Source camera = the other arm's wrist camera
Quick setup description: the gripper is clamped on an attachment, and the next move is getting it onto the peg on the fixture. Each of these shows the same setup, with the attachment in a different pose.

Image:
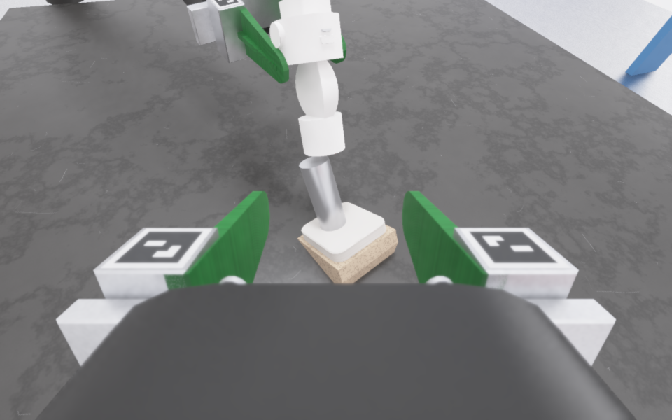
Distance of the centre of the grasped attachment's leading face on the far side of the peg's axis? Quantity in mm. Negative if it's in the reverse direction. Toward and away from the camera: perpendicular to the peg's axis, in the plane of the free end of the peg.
6.4
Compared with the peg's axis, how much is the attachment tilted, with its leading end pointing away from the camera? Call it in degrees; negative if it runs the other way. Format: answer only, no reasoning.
-3

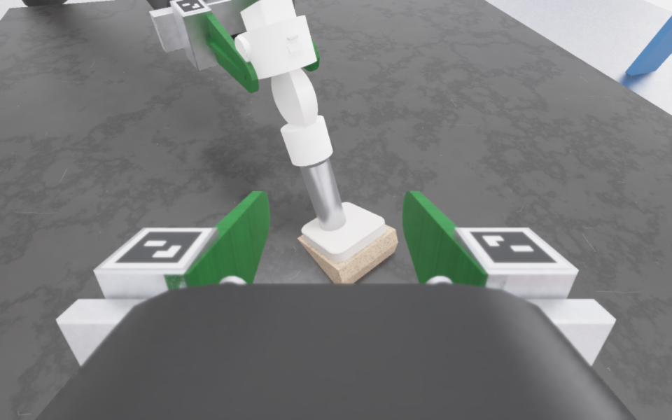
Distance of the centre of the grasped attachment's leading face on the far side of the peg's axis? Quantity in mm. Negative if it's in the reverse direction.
0.0
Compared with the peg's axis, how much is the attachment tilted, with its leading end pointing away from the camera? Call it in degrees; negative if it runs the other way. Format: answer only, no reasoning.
0

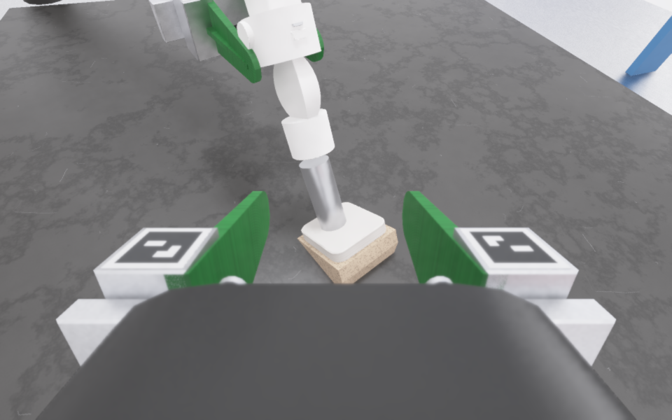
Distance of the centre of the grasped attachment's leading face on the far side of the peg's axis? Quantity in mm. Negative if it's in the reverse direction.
-4.6
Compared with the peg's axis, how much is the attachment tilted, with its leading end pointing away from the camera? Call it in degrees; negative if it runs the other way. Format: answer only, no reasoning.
-1
